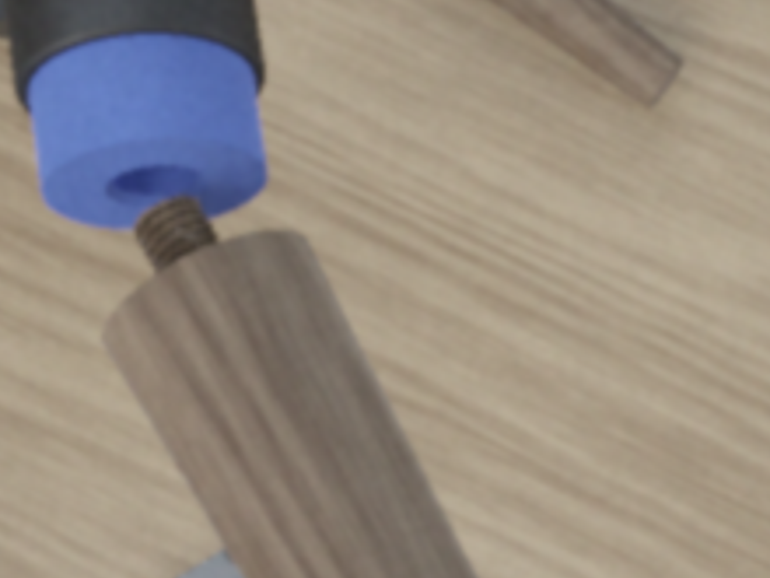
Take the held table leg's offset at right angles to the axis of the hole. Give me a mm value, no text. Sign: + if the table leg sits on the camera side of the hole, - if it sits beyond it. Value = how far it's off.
-2.2
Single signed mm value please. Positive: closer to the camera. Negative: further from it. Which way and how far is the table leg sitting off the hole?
-2.2
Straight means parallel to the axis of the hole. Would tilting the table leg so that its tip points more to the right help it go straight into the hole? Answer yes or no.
yes
